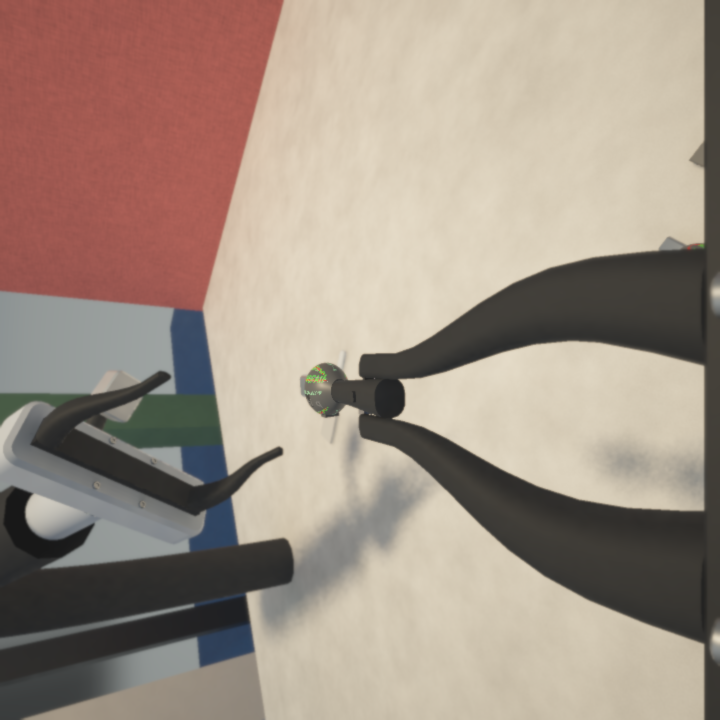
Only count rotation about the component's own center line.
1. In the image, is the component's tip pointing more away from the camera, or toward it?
Away
